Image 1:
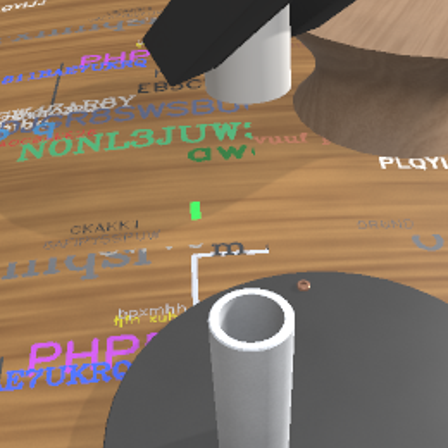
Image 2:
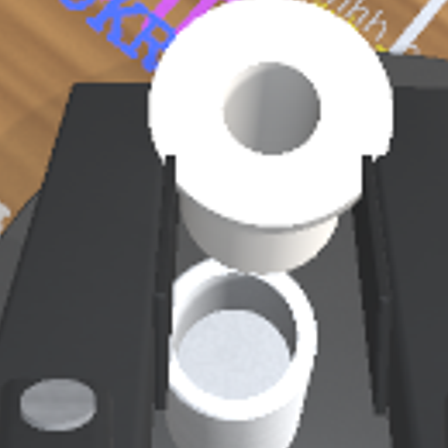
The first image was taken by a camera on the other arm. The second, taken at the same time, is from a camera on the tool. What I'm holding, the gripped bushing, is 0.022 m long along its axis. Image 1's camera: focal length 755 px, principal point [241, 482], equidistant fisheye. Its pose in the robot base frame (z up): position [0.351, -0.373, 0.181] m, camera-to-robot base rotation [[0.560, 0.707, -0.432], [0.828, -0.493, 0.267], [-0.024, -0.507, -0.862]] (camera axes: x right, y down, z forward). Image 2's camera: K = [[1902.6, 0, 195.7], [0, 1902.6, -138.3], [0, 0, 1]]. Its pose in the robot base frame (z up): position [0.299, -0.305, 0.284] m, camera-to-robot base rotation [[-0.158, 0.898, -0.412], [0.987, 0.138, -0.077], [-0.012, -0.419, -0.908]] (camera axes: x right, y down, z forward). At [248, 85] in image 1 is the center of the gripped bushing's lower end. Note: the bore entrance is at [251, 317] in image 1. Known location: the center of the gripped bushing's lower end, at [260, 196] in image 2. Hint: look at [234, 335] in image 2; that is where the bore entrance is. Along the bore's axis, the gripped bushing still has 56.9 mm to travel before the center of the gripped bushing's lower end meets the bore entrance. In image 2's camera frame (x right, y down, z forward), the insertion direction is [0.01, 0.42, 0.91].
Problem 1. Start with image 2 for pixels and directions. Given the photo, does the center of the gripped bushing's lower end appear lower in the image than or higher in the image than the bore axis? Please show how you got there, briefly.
Tip at [260, 196], bore at [234, 335]
Gap along the axis ≈ 56.9 mm
Pushed straight in, it lands at [251, 321]
Its miss has a component of 13.7 px toward the top of the picture
Scale that way ≈ 8.61 px/mm
Offset = 13.7 / 8.61 = 1.6 mm
Answer: higher

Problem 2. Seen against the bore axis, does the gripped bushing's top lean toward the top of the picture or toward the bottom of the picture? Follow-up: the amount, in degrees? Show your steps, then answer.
Tip at [260, 196]
20 mm back along its center line: [270, 116]
If it were straight, that would be at [264, 132]
The difference has a component of 15.6 px toward the top of the picture
At about 11.92 px/mm, that's 15.6 / 11.92 = 1.3 mm
Its top leans asin(1.3 / 20) = 4° that way, so its tip points toward the bottom of the picture
Answer: 4° up

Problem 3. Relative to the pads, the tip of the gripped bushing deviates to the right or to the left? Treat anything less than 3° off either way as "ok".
ok

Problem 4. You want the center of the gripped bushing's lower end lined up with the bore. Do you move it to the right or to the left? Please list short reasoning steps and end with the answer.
Tip at [260, 196], bore at [234, 335]
Gap along the axis ≈ 56.9 mm
Pushed straight in, it lands at [251, 321]
Its miss has a component of 16.9 px to the right
Scale that way ≈ 8.52 px/mm
Offset = 16.9 / 8.52 = 2.0 mm
Answer: left

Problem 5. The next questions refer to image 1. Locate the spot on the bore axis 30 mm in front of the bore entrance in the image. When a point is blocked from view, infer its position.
[249, 212]

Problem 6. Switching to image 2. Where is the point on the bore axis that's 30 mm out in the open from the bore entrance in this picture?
[236, 279]

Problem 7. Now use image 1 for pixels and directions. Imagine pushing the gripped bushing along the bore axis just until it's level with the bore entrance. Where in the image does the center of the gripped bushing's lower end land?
[252, 309]
